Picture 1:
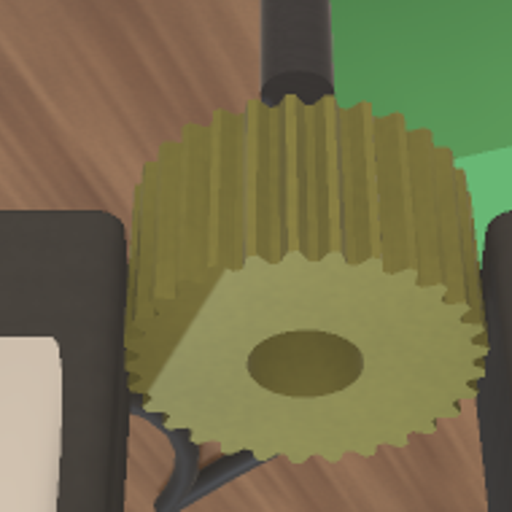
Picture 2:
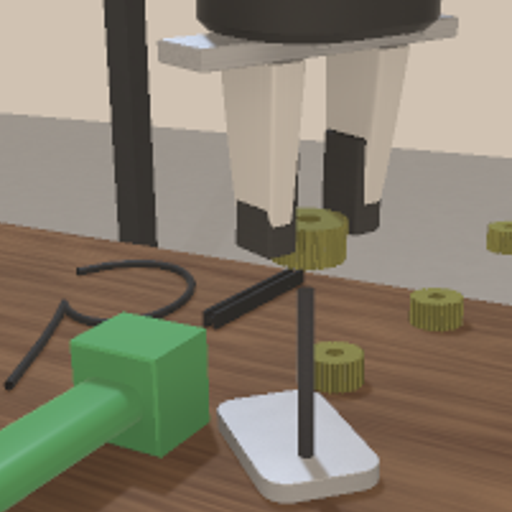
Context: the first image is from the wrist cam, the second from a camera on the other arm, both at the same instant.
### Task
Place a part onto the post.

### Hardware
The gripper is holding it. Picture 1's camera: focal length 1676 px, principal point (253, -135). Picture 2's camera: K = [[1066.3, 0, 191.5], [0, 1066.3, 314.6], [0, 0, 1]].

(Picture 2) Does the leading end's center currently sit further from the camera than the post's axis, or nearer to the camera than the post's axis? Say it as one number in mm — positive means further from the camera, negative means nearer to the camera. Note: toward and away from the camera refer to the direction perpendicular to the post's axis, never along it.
-1
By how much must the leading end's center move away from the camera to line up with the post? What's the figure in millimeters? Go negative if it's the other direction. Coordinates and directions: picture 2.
+1
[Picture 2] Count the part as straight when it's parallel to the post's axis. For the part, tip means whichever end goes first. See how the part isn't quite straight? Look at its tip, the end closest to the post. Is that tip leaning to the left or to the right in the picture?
Left
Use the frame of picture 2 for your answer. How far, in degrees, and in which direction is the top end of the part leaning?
2° to the right
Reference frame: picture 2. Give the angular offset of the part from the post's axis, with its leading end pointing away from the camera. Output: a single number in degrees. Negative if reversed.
+2
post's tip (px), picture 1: (297, 94)
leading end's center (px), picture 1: (301, 208)
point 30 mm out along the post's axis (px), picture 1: (307, 487)
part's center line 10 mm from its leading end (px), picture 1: (304, 334)
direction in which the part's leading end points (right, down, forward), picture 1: [0.00, -0.64, 0.77]
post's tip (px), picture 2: (305, 289)
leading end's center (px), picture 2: (307, 257)
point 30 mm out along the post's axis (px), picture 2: (305, 193)
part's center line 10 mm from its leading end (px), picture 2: (308, 225)
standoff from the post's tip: 10 mm
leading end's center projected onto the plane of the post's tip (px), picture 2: (307, 290)
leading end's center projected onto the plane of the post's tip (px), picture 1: (298, 88)
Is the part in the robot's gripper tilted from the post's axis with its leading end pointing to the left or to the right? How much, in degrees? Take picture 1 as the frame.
0 deg
